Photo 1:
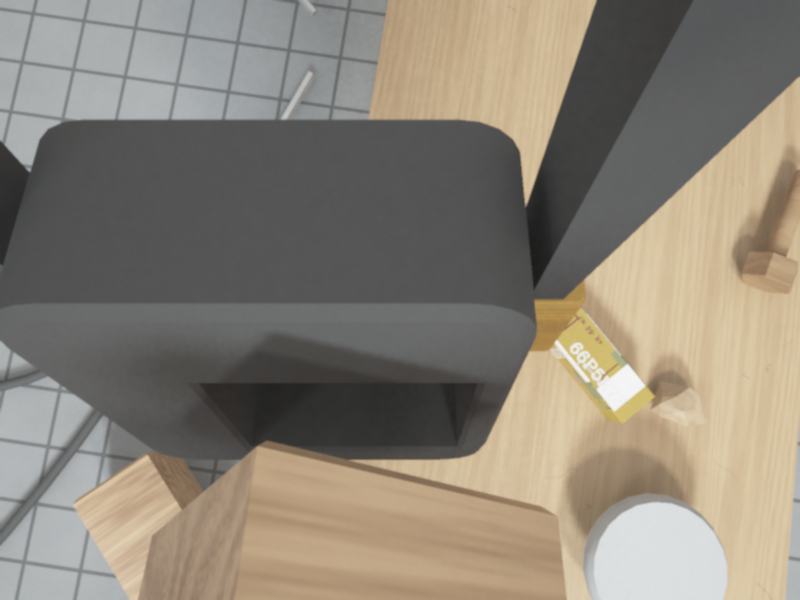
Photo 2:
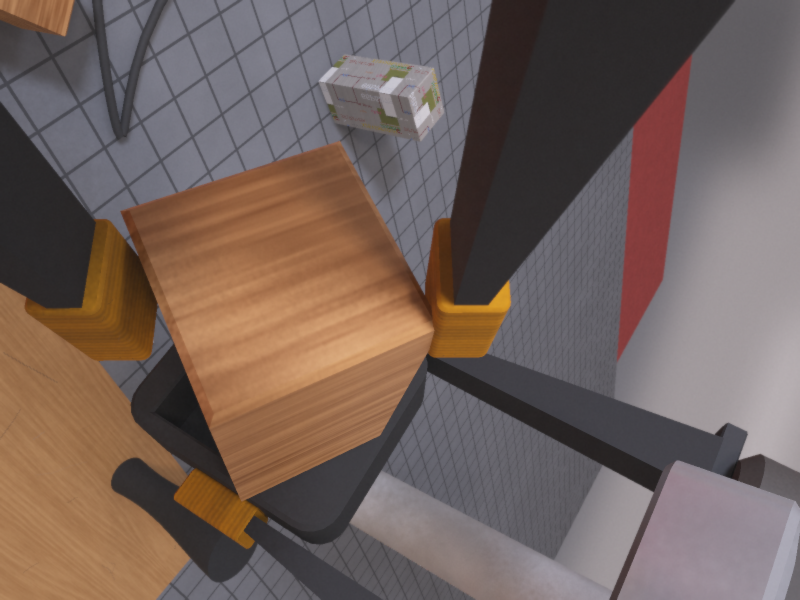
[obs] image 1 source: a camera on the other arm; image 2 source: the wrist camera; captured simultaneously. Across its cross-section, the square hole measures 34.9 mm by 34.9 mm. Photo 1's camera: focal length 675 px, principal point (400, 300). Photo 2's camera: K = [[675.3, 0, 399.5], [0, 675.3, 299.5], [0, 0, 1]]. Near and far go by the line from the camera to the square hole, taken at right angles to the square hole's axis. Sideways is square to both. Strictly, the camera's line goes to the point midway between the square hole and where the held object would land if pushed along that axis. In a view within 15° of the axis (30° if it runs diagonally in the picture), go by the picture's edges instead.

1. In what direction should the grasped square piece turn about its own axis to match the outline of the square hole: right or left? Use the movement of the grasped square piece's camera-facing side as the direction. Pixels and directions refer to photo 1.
left

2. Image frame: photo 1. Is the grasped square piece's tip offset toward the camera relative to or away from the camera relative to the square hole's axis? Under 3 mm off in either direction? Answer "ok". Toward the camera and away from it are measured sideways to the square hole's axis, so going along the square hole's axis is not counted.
toward

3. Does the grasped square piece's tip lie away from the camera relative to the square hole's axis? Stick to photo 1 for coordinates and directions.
no

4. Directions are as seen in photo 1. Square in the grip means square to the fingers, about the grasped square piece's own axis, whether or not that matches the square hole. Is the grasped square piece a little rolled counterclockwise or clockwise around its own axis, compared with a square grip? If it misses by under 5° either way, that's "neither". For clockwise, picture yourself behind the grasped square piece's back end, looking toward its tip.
counterclockwise

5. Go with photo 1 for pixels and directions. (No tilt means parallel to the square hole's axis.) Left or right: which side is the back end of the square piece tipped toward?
Left

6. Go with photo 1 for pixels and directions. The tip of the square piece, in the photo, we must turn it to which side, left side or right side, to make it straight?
left

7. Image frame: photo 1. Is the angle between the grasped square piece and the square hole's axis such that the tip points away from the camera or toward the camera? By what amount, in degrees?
away, 9°

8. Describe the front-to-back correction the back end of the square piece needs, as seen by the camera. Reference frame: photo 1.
Leaning away from the camera
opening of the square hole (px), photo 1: (346, 423)
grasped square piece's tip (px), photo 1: (342, 516)
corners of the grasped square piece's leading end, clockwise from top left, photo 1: (166, 524), (266, 440), (541, 506), (390, 563)
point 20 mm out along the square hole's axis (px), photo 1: (341, 570)
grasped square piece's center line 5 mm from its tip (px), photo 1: (339, 560)
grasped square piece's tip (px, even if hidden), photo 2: (283, 402)
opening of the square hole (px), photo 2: (248, 389)
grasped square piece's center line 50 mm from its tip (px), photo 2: (282, 324)
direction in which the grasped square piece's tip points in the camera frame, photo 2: [-0.15, 0.40, 0.90]
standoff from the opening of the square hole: 15 mm
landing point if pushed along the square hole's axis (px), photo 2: (291, 421)
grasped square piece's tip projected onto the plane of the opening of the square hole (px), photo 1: (347, 392)

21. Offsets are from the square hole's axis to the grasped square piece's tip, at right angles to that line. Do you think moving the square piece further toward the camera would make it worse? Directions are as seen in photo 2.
Yes

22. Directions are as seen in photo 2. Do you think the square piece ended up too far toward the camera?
Yes
